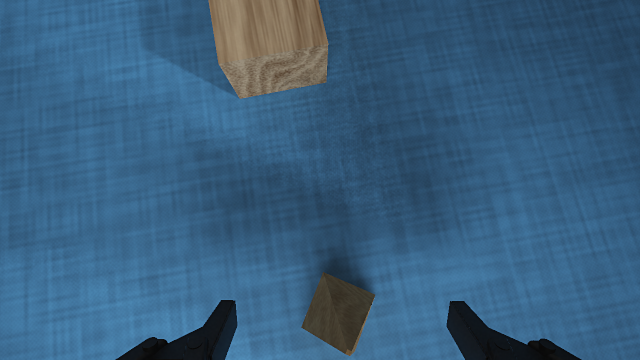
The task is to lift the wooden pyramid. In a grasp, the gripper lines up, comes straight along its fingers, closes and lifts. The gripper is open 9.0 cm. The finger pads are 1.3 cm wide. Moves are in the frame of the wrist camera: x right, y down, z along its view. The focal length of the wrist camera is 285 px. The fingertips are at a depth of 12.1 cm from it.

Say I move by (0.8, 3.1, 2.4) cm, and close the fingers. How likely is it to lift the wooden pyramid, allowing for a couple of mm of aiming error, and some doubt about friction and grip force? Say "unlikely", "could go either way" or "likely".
unlikely
